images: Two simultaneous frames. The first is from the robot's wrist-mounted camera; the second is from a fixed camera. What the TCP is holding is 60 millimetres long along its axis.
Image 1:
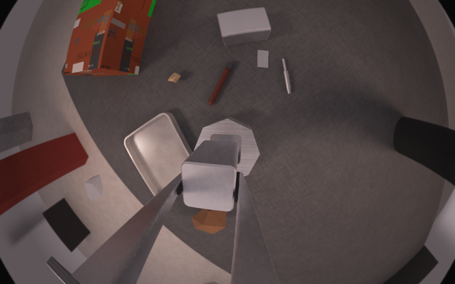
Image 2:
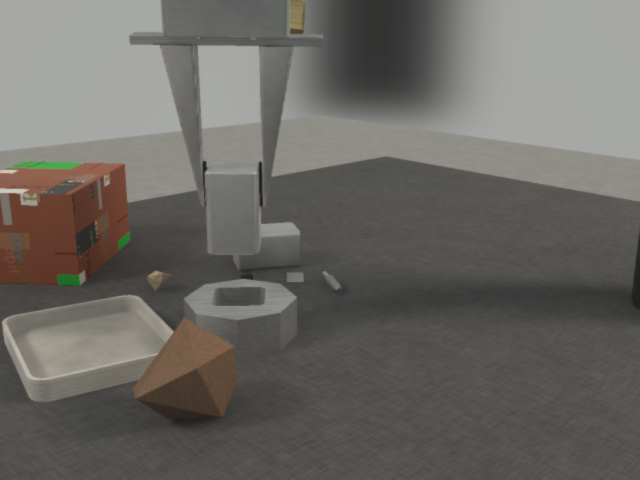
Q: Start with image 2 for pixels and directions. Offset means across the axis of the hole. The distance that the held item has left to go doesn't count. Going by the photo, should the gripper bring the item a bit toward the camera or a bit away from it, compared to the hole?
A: A bit toward the camera, 2.0 mm.
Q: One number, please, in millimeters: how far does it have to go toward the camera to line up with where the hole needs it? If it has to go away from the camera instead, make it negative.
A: +2.0 mm
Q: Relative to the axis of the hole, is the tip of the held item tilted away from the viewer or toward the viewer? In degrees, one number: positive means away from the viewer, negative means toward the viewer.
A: 0
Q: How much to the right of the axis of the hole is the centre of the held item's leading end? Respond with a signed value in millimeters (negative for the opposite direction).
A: -2.0
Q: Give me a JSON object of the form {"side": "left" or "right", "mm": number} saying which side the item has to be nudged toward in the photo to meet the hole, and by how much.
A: {"side": "right", "mm": 2.0}
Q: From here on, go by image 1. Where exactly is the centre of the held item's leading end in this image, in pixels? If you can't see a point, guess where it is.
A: (219, 158)
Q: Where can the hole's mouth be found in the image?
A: (225, 149)
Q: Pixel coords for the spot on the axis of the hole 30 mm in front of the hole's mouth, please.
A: (222, 157)
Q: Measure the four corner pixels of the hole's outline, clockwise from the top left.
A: (210, 133), (241, 135), (240, 164), (210, 162)
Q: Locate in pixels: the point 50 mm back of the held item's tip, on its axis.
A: (210, 182)
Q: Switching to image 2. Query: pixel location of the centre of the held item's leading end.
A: (235, 247)
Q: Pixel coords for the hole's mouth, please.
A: (239, 296)
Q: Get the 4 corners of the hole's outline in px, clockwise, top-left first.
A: (215, 287), (265, 286), (264, 305), (210, 306)
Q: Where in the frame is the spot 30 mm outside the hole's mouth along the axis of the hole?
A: (238, 257)
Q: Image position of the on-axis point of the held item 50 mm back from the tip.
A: (233, 180)
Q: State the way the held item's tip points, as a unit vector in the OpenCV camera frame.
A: [-0.01, 0.96, 0.29]
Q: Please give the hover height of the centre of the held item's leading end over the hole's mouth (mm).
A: 37.4 mm
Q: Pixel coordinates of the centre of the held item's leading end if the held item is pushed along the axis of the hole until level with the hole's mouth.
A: (236, 295)
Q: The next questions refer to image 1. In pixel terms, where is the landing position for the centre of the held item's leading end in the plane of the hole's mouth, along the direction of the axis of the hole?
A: (223, 147)
